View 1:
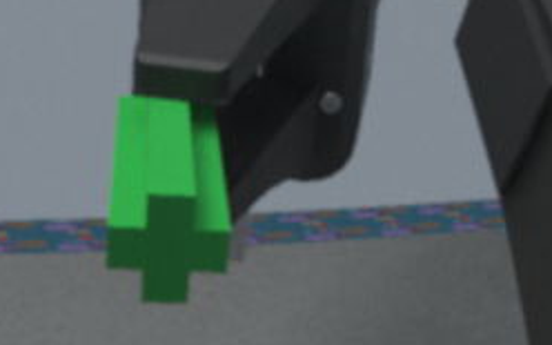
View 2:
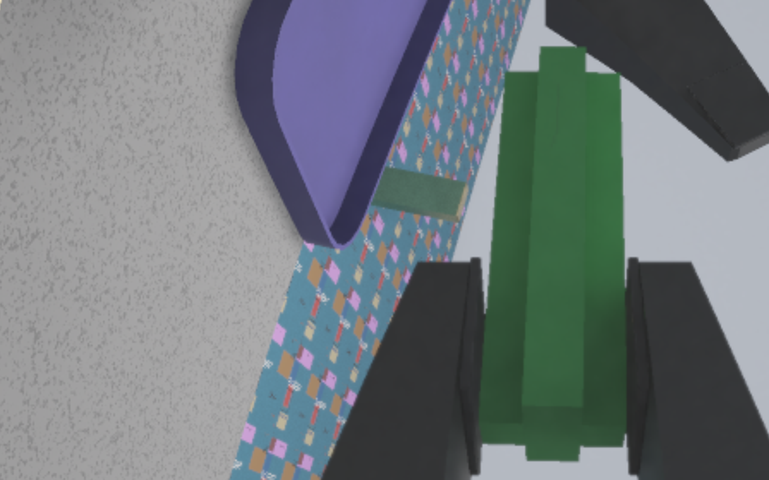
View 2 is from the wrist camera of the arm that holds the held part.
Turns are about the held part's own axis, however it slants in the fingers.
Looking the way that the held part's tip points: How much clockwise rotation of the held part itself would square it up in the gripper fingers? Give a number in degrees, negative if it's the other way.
0

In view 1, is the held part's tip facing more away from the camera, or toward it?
Toward
